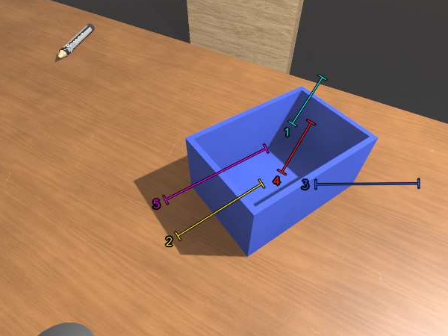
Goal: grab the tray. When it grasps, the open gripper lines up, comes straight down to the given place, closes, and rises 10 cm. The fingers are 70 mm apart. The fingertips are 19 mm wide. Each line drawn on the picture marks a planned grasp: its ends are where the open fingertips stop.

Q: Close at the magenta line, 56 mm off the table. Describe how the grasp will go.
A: The fingers miss it, and close on air.
